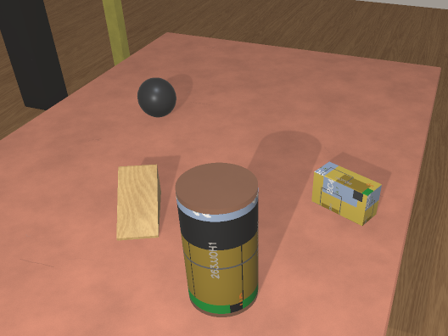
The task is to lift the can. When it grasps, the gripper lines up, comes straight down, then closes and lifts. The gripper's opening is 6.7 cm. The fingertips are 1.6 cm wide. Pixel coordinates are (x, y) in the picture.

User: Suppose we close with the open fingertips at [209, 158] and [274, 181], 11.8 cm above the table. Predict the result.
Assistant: It slips out as the fingers close.
